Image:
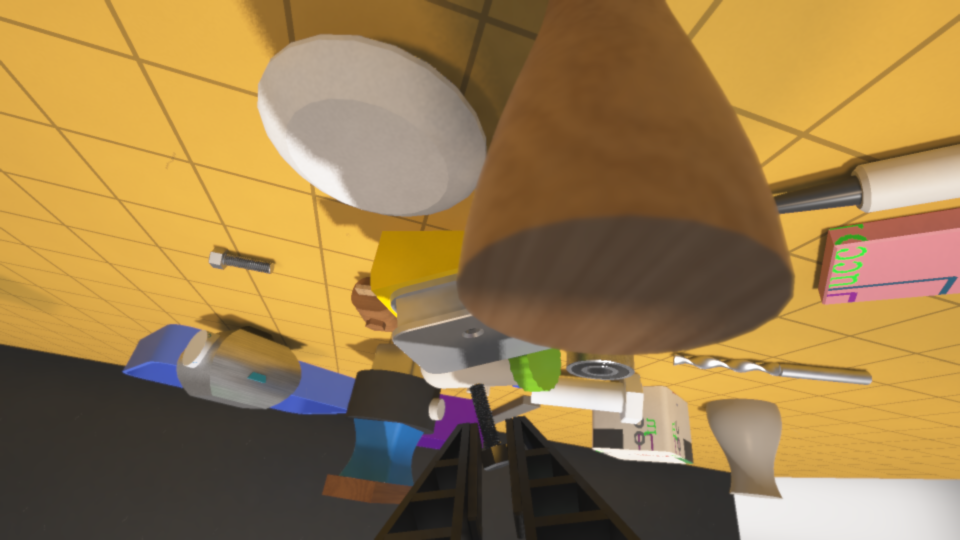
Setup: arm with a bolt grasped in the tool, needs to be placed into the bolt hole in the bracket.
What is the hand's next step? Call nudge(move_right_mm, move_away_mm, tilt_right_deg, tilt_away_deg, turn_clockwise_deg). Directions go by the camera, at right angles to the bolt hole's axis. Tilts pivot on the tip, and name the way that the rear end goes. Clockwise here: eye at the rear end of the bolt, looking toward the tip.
nudge(1.8, -0.7, -6, 0, 0)
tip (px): (476, 385)
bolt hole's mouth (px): (473, 333)
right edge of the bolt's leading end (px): (483, 383)
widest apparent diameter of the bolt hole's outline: 16 px
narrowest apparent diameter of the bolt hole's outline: 6 px
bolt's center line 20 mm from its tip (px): (495, 453)
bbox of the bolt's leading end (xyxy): [468, 382, 483, 388]
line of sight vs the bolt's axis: 74.0 degrees
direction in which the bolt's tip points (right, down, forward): [-0.27, -0.81, 0.51]
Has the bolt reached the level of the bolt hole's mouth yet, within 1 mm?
no
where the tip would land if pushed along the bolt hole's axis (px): (467, 335)
